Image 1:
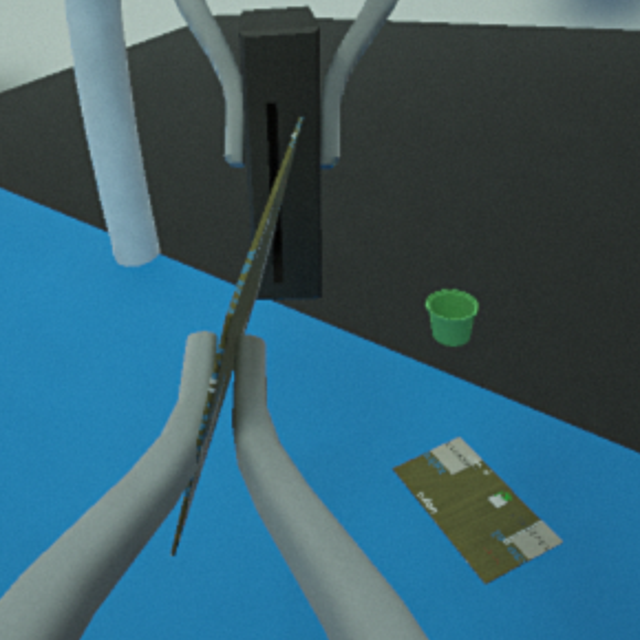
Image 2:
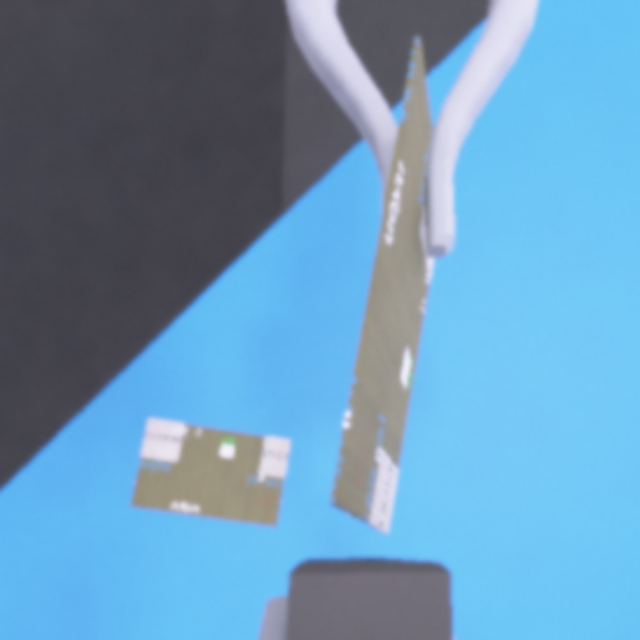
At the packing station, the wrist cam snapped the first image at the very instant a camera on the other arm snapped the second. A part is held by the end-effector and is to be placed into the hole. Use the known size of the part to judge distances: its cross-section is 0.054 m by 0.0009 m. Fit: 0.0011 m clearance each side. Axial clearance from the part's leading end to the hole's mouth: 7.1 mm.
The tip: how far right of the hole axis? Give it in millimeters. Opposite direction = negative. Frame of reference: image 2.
-0.6
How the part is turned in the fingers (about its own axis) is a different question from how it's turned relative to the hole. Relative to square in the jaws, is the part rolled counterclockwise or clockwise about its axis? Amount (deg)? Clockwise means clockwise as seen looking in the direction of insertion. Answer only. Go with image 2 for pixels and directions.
8° clockwise
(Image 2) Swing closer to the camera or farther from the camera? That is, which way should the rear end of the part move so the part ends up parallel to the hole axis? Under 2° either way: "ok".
ok
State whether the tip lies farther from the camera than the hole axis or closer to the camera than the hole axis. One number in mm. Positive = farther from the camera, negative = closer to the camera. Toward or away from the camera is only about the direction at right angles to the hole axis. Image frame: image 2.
-0.4
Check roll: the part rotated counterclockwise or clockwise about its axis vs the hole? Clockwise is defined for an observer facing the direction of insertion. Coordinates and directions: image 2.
clockwise
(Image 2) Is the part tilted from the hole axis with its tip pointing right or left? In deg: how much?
10° left
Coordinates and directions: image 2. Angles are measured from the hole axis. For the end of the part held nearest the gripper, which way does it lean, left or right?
right
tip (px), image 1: (278, 208)
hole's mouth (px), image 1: (275, 198)
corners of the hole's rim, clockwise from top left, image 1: (265, 103), (277, 102), (283, 283), (273, 283)
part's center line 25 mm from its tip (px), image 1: (262, 254)
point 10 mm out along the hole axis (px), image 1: (276, 214)
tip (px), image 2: (364, 522)
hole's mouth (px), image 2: (367, 558)
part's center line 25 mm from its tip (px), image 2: (385, 399)
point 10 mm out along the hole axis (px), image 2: (366, 507)
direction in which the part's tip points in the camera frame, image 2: [-0.17, 0.97, -0.18]
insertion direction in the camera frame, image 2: [0.00, 0.99, -0.16]
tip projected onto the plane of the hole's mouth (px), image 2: (364, 558)
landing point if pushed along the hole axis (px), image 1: (277, 197)
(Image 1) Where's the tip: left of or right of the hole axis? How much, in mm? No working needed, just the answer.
0.6 mm right
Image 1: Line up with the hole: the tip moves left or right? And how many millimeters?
0.6 mm left
